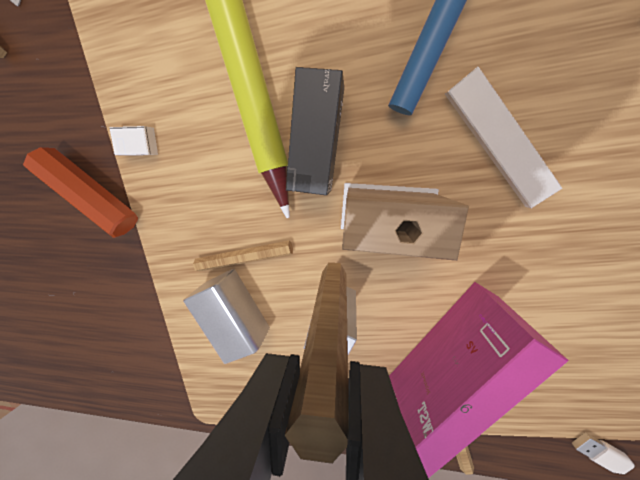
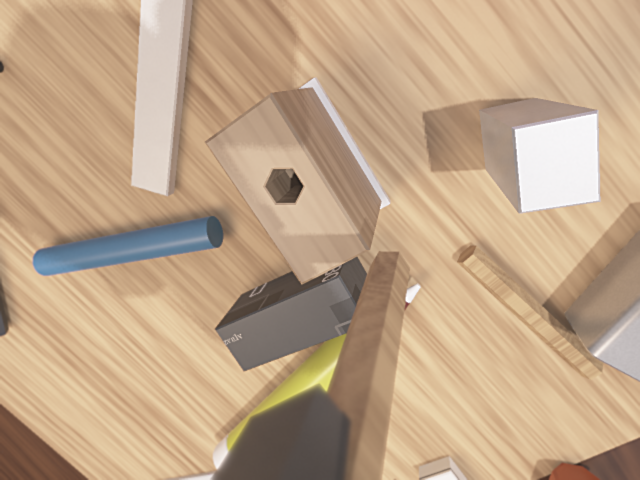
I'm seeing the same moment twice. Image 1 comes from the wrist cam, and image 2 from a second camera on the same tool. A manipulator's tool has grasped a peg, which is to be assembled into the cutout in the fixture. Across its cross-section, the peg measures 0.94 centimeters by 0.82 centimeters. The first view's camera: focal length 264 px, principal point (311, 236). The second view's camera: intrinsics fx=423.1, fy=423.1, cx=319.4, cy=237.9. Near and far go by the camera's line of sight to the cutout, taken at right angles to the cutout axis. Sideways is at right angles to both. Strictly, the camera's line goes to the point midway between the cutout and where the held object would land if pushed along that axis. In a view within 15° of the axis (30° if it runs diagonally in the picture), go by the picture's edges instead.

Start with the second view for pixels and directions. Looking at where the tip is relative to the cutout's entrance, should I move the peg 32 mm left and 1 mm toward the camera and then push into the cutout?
No. Tilt the peg's tail end 3 deg right, pivoting on its tip. Twist it 2 deg clockwise, as seen from its tail end. Then make that move, and push it straight in.
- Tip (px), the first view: (334, 272)
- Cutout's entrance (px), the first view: (408, 232)
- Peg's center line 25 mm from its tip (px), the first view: (331, 302)
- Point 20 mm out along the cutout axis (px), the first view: (421, 246)
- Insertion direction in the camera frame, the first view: [0.15, -0.26, 0.95]
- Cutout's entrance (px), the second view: (283, 186)
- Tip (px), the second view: (389, 267)
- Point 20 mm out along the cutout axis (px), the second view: (258, 208)
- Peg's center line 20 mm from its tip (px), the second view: (379, 310)
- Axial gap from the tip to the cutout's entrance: 12 mm
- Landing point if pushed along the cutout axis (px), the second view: (392, 248)
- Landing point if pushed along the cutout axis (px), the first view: (335, 261)
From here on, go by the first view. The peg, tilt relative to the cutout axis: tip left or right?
Left
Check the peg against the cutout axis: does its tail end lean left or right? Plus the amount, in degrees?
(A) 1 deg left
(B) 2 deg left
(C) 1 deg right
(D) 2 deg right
D
